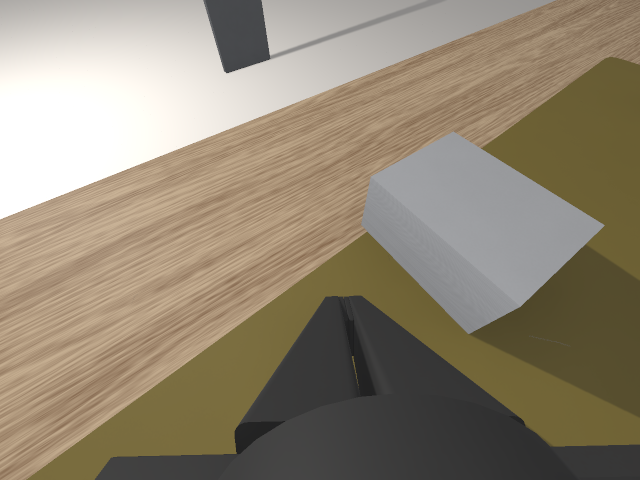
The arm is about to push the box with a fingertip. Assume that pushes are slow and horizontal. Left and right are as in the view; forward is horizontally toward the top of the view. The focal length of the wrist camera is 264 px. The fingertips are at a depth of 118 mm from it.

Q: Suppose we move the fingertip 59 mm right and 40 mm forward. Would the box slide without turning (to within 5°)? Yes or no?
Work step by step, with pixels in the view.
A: The push goes from [343, 312] to [450, 236].
In the view, it goes mostly right.
The center of mass is at [460, 225]. Projected to the push's height, it's at [454, 232].
The push's line passes through the center of mass.
Pushing right, through the center of mass, slides it with almost no turn.
Answer: Yes
